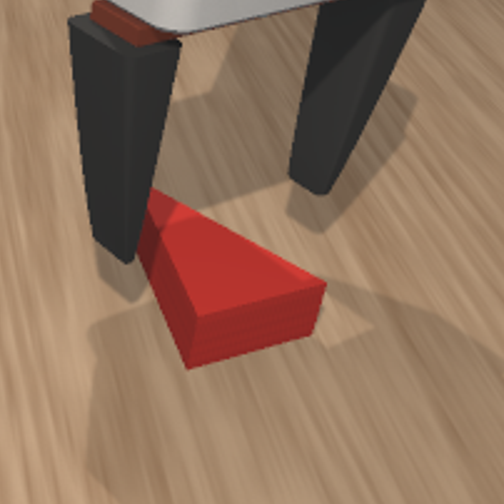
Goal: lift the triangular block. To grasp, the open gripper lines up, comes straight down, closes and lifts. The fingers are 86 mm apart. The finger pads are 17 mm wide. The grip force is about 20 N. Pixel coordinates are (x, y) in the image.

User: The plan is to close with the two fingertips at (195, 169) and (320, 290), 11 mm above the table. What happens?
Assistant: A finger hits the triangular block on the way in.
